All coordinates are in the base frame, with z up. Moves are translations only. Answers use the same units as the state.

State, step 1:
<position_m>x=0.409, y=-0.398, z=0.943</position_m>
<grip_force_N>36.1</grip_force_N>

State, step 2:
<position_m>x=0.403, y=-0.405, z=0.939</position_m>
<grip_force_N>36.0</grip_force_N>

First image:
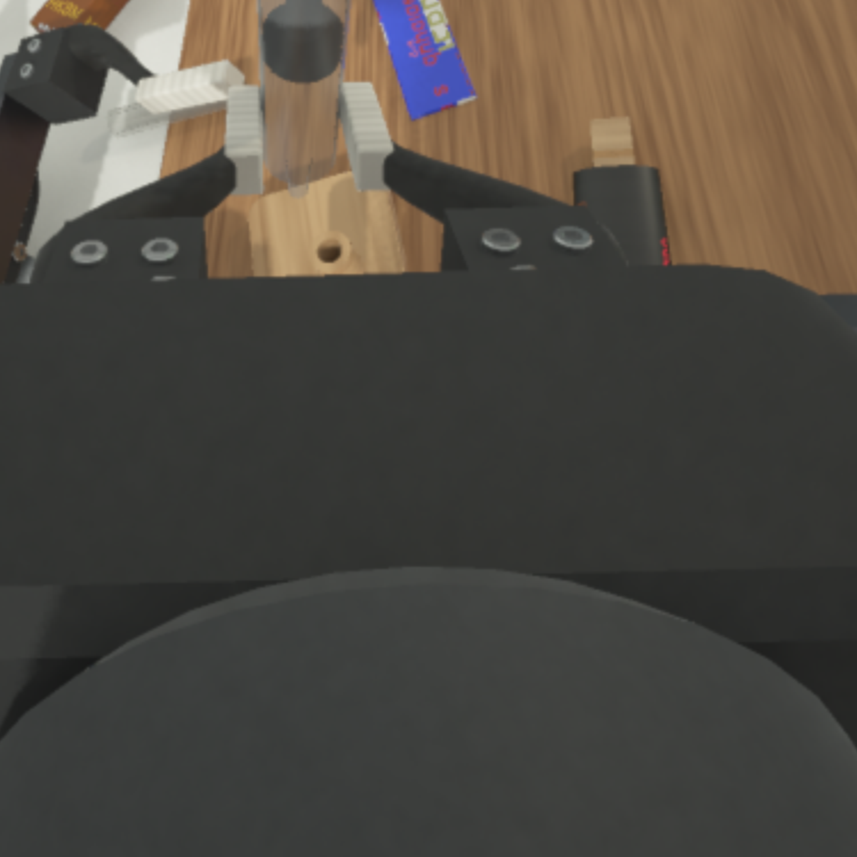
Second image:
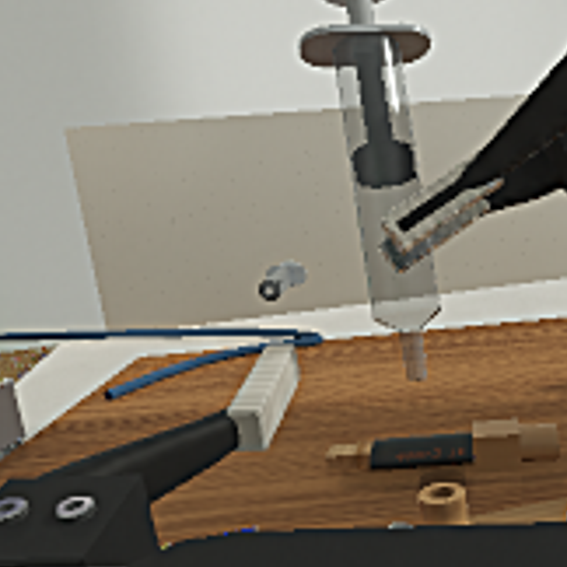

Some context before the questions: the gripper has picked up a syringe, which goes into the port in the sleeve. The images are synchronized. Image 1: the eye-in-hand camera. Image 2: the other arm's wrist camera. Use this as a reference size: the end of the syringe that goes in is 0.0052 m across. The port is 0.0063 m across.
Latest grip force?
36.0 N
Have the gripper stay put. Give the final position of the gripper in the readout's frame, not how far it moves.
x=0.403, y=-0.405, z=0.939
